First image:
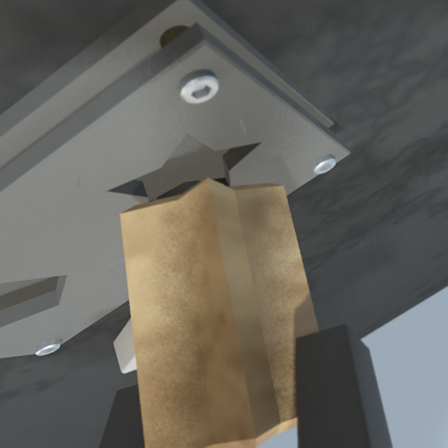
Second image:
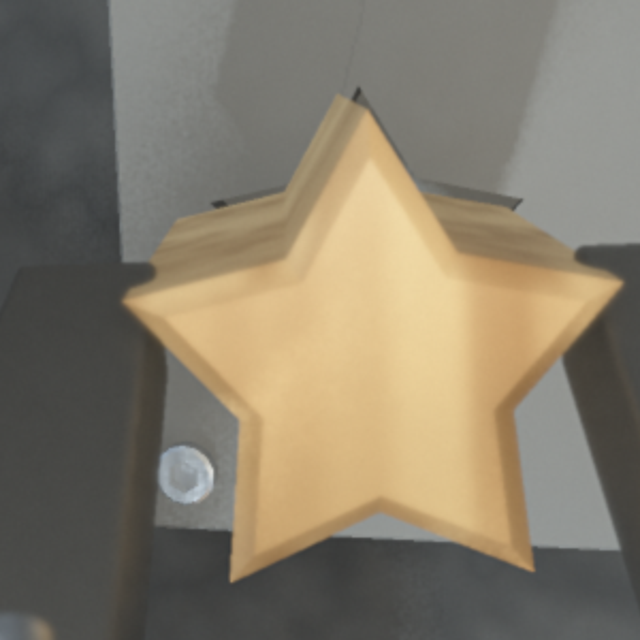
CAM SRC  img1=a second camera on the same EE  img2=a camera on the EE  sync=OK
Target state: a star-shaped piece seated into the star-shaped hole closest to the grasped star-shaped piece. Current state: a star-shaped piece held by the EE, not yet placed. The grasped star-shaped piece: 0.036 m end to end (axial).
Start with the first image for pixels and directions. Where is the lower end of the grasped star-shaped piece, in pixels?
[203, 200]

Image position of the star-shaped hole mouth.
[189, 177]

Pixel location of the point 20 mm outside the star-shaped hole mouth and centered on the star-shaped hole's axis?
[231, 282]

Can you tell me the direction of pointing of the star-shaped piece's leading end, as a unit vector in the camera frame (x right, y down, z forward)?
[-0.25, -0.89, 0.38]

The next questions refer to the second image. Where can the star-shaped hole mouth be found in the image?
[364, 251]

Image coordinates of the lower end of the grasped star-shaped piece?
[342, 263]

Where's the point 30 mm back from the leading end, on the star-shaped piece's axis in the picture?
[368, 350]

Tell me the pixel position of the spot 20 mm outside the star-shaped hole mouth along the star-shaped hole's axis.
[318, 300]

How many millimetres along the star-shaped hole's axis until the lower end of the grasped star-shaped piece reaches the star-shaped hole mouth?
5 mm

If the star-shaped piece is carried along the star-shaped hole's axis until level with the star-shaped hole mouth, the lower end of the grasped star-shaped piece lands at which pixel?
[353, 252]

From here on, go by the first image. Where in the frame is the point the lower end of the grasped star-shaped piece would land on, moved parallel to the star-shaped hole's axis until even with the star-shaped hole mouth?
[193, 174]

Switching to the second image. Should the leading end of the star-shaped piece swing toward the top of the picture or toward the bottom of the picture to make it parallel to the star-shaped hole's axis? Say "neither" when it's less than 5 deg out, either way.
neither

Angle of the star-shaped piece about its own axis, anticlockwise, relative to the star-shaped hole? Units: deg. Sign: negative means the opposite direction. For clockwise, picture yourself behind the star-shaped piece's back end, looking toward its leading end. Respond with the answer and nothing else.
0

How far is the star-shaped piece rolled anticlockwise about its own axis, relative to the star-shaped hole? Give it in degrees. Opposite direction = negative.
0

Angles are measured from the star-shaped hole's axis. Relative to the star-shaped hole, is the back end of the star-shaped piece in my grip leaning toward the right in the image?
Yes

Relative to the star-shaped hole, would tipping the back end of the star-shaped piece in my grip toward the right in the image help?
No

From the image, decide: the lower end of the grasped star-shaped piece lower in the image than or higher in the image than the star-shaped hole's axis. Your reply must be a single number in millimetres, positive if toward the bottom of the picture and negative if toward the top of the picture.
0

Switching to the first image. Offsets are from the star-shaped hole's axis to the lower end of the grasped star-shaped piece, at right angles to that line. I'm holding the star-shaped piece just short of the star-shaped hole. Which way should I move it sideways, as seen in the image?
Left.
